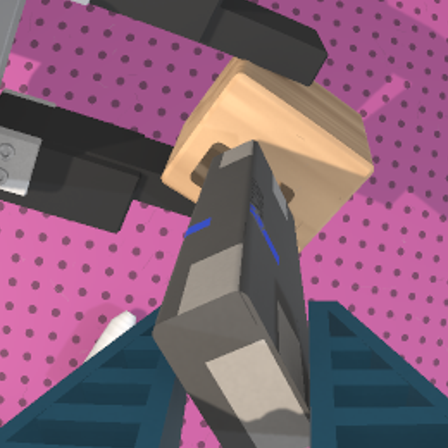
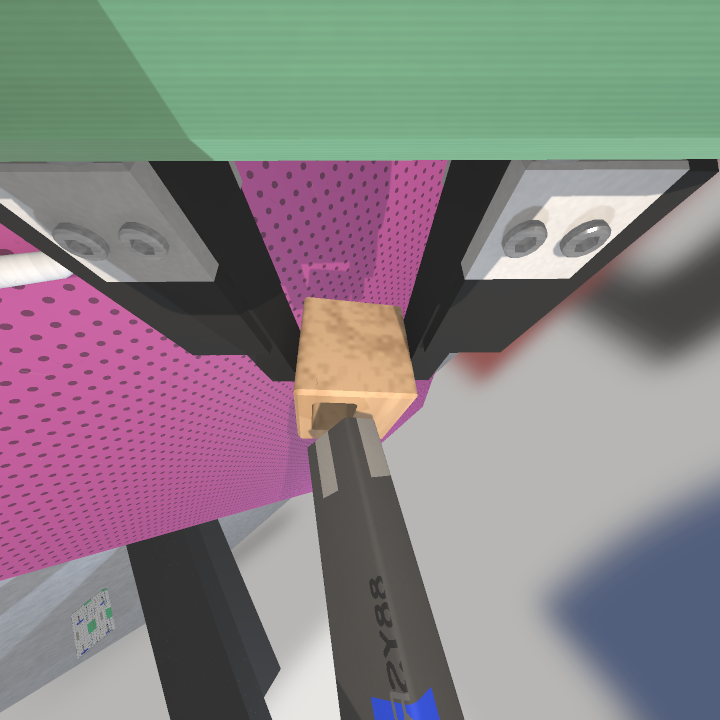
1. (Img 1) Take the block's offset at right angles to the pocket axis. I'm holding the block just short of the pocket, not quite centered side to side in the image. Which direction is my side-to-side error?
Rightward.
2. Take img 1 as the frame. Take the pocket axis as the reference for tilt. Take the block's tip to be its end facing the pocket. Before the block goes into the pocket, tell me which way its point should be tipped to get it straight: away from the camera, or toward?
Toward
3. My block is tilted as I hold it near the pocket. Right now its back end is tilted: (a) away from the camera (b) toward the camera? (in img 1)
b
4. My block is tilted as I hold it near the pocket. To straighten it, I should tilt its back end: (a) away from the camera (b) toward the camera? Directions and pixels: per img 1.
a
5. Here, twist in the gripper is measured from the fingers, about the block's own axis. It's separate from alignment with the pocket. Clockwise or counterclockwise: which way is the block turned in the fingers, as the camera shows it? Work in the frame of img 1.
counterclockwise
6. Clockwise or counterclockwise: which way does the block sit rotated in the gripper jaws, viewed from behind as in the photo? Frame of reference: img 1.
Counterclockwise
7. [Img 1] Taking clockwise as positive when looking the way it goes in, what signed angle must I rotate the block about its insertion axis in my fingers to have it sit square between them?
24°
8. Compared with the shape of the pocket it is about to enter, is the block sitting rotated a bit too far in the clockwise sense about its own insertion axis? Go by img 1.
Yes
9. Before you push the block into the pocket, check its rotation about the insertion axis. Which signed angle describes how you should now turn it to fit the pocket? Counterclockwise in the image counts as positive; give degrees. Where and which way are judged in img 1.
+29°
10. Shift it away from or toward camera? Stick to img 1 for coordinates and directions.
Away
